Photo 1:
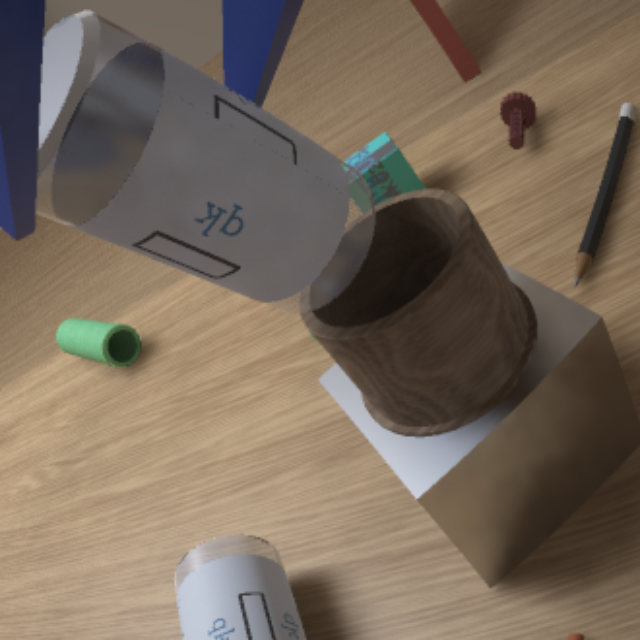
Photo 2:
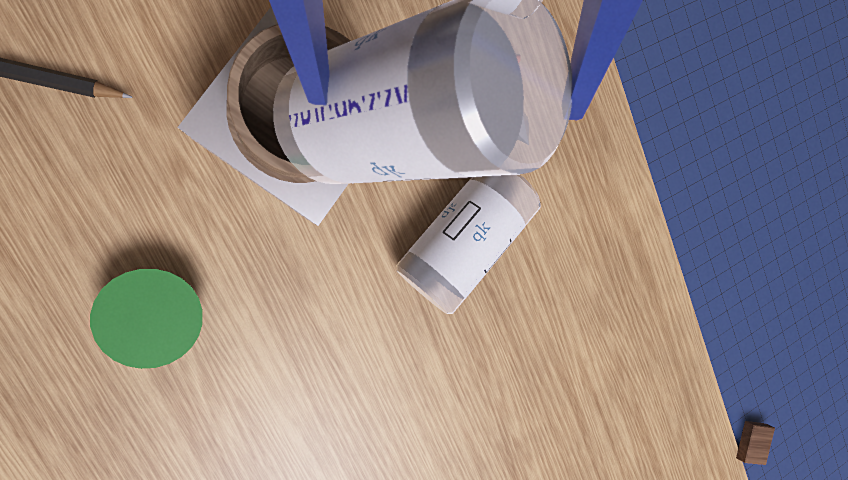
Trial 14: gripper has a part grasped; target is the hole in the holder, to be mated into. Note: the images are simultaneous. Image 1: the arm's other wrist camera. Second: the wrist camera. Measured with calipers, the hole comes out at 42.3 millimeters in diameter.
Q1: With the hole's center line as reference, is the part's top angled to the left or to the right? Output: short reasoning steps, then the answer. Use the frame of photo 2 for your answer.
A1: Leading end at (327, 122)
50 mm back along its center line: (442, 97)
If it were straight, that would be at (357, 93)
The difference has a component of 90.9 px to the right
At about 4.34 px/mm, that's 90.9 / 4.34 = 20.9 mm
Its top leans asin(20.9 / 50) = 25° that way, so its leading end points to the left
Final answer: right
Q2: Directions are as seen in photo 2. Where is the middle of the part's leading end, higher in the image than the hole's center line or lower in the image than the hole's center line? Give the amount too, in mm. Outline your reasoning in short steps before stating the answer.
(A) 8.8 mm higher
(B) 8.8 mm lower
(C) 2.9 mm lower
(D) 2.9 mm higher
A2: Leading end at (327, 122), hole at (307, 99)
Gap along the axis ≈ 13.5 mm
Pushed straight in, it lands at (322, 127)
Its miss has a component of 27.4 px toward the bottom of the picture
Scale that way ≈ 3.13 px/mm
Offset = 27.4 / 3.13 = 8.8 mm
Final answer: B
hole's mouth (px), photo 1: (381, 258)
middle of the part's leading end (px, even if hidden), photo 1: (315, 238)
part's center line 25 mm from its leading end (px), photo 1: (238, 198)
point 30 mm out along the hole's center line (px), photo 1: (309, 164)
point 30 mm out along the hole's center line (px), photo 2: (317, 80)
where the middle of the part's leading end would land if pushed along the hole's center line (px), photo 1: (346, 277)
